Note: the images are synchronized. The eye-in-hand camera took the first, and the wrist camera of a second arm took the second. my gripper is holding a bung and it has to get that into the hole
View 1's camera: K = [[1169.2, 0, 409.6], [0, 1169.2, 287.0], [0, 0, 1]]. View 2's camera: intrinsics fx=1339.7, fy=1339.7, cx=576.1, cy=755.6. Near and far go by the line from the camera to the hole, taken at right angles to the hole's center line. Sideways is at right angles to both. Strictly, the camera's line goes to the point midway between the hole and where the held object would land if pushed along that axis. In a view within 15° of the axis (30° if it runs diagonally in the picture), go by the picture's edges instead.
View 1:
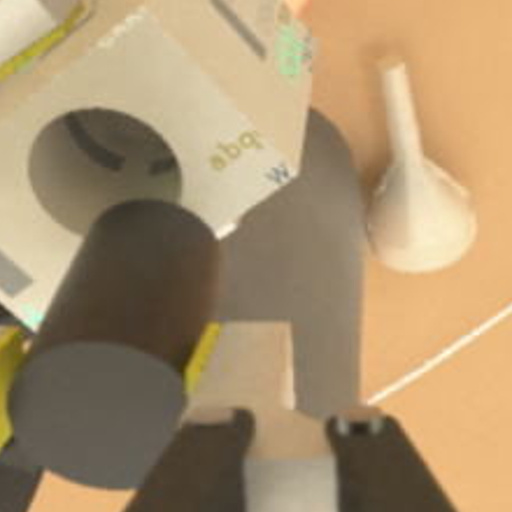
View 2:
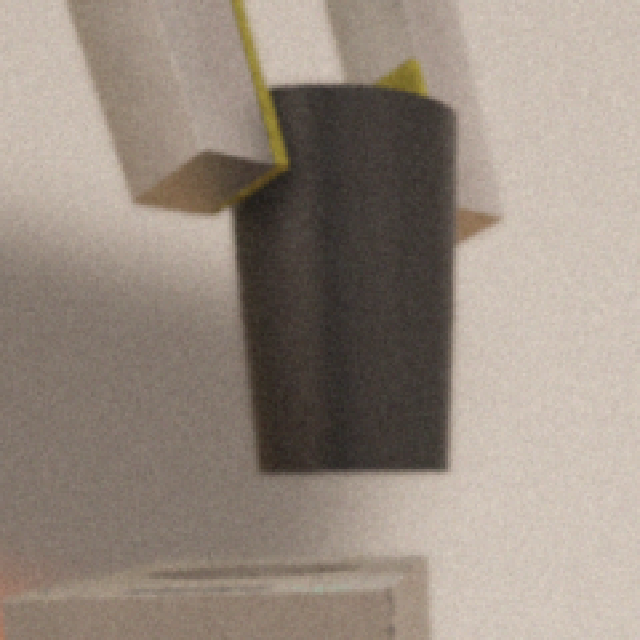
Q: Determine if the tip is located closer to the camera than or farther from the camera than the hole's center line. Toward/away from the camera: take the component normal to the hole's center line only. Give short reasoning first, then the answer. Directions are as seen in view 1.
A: View 1: tip at [154, 258], hole at [105, 178]
View 2: tip at [355, 473], hole at [254, 571]
Let g be the gap along the axis, d the offset away from view 1's camera, and s the offset to the right in view 1
s ≈ 11.3 mm
In view 1 it looks 8.5 mm out along the axis: 0.52 g + 0.85 d - 0.05 s = 8.5
In view 2 it looks 10.5 mm out along the axis: 1.0 g - 0.06 d + 0.02 s = 10.5
Solving: g = 10.5 mm, d = 4.2 mm
Answer: Farther

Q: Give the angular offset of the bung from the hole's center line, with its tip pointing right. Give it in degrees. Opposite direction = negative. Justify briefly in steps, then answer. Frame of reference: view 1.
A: Tip at [154, 258]
30 mm back along its center line: [117, 381]
If it were straight, that would be at [115, 378]
The difference has a component of 3.2 px right
At about 7.65 px/mm, that's 3.2 / 7.65 = 0.4 mm
Its tail end leans asin(0.4 / 30) = 1° that way, so its tip points left
Answer: -1
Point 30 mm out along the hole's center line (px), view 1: [60, 281]
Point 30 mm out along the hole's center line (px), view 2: [233, 294]
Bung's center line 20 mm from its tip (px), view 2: [347, 288]
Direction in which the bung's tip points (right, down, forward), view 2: [0.01, 0.98, 0.21]
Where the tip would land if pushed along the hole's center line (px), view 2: [360, 567]
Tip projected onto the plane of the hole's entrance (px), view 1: [165, 224]

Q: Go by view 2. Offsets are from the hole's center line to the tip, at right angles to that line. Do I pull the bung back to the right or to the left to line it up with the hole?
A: left

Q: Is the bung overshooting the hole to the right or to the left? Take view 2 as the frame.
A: right
